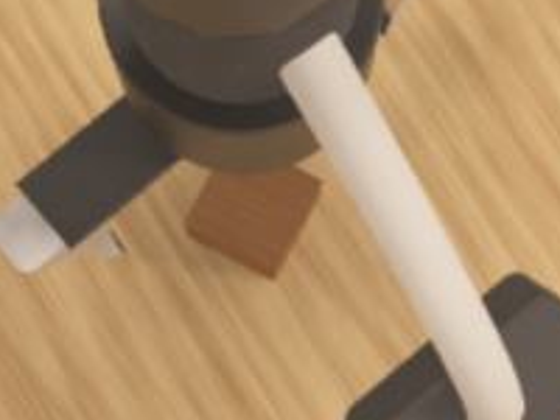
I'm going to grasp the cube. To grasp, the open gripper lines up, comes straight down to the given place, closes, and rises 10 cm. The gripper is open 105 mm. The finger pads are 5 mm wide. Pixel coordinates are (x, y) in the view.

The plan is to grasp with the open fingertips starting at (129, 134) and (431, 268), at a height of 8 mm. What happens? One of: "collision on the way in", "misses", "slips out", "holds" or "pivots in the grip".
holds
